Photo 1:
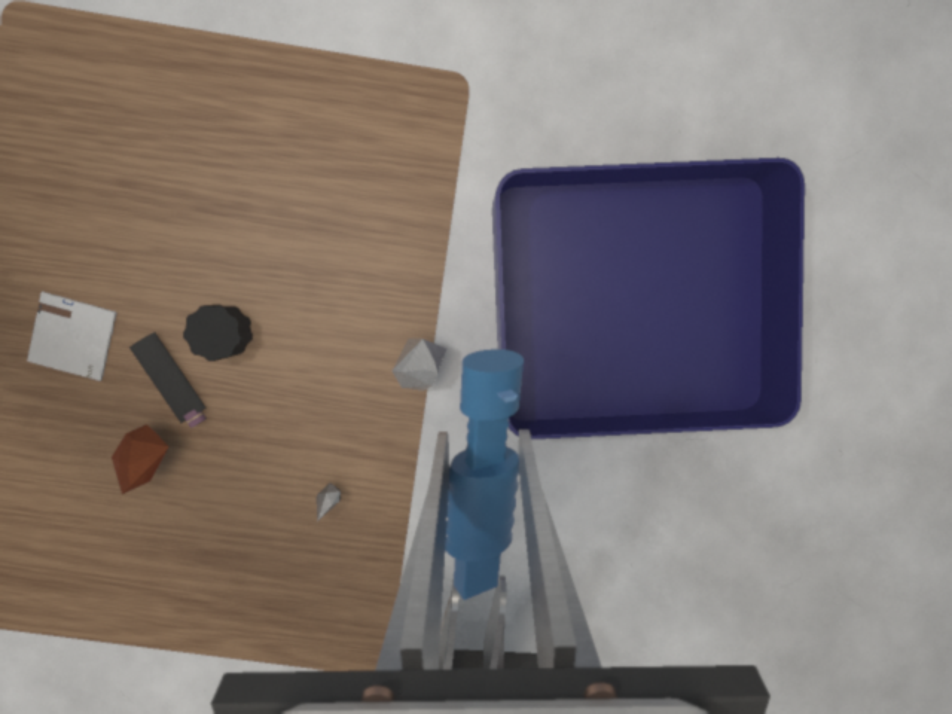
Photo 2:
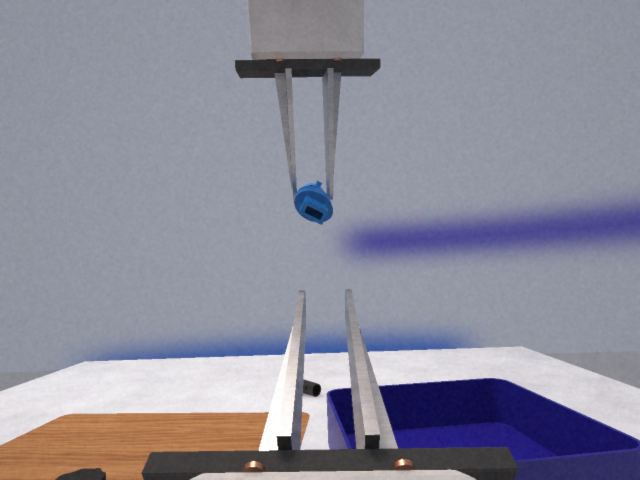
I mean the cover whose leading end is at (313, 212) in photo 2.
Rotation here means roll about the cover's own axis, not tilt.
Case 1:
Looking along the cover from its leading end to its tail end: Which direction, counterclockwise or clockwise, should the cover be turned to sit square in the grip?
counterclockwise
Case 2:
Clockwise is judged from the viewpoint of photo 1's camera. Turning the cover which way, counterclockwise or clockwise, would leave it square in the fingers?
clockwise
